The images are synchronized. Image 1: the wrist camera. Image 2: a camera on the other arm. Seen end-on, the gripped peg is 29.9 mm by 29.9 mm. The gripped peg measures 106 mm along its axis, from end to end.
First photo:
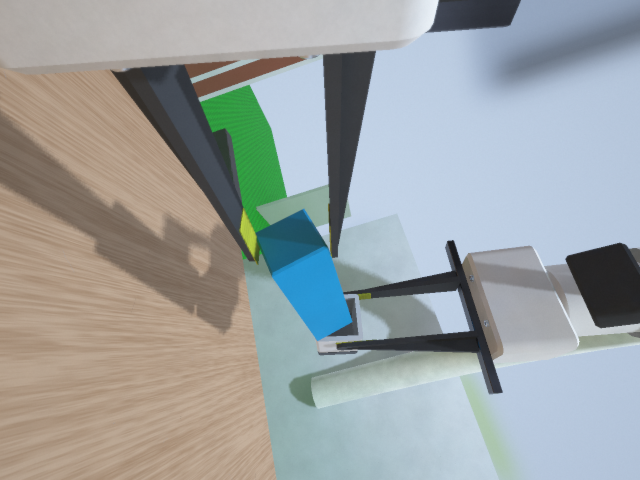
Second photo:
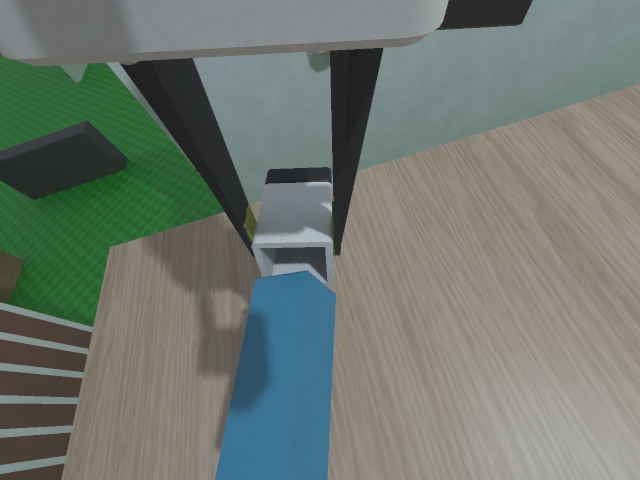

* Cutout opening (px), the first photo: (337, 316)
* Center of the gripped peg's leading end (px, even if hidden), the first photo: (326, 315)
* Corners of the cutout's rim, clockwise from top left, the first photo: (318, 299), (354, 297), (358, 335), (319, 337)
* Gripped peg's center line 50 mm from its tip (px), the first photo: (312, 287)
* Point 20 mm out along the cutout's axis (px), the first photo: (338, 308)
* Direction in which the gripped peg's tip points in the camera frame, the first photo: [0.20, 0.56, 0.80]
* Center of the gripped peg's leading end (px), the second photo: (297, 285)
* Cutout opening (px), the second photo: (295, 266)
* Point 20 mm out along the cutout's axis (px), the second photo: (292, 302)
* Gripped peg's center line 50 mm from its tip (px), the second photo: (283, 396)
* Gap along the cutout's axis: 5.2 mm
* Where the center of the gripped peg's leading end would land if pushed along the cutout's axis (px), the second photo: (297, 276)
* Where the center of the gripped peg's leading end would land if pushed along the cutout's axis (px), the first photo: (326, 317)
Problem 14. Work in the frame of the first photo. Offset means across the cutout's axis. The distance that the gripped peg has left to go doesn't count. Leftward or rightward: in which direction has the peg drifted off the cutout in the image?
Leftward
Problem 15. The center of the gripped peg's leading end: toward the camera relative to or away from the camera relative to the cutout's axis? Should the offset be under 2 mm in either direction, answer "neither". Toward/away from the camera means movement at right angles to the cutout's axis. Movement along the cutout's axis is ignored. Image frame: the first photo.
neither
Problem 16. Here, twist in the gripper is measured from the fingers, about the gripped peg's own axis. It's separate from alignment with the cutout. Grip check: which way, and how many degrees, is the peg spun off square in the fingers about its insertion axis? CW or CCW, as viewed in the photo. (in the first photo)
CCW 24°
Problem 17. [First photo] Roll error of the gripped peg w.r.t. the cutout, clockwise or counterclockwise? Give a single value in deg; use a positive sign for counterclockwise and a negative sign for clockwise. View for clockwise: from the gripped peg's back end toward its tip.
+24
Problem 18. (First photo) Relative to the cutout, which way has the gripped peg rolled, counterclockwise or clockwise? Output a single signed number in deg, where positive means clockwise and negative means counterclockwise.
-24
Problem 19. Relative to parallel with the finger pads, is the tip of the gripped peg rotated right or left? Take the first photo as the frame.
Right
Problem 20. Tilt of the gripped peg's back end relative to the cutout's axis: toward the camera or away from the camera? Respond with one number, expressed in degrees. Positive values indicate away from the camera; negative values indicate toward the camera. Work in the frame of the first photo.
+3
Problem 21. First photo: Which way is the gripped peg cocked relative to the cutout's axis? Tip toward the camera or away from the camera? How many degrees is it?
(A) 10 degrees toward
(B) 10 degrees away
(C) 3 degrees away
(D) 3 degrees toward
D
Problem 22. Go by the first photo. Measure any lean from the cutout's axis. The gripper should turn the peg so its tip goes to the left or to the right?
So the tip goes to the left.
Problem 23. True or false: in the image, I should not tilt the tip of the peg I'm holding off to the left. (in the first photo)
False
